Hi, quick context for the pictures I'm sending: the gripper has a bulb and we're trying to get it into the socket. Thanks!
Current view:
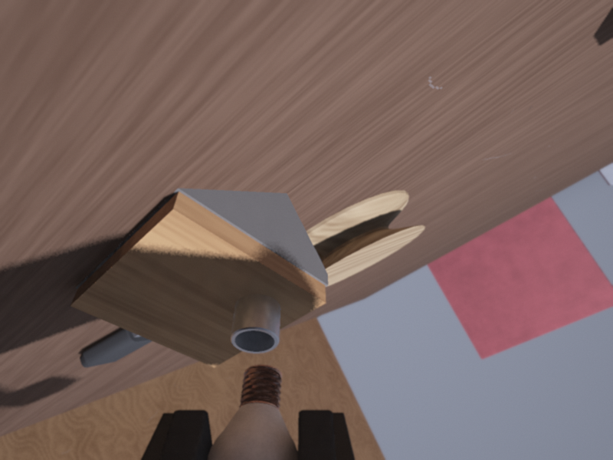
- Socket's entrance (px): [254, 341]
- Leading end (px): [263, 373]
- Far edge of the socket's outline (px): [254, 351]
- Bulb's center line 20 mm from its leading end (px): [256, 441]
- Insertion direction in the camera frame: [-0.01, -0.70, 0.72]
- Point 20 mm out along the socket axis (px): [249, 402]
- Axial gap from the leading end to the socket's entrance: 10 mm
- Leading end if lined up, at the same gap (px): [251, 371]
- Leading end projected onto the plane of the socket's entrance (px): [265, 343]
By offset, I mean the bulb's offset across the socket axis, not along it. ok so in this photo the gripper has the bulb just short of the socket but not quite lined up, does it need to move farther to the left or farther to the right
farther to the left
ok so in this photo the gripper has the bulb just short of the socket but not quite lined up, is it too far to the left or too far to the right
too far to the right
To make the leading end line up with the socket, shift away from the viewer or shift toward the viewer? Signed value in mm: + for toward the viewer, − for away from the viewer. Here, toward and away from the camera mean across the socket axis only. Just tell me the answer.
1
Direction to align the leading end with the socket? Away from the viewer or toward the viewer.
Toward
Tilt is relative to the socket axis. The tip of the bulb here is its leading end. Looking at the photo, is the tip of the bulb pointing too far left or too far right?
It's pointing too far right.
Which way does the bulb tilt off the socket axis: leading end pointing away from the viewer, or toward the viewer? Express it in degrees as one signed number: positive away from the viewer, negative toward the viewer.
0.6
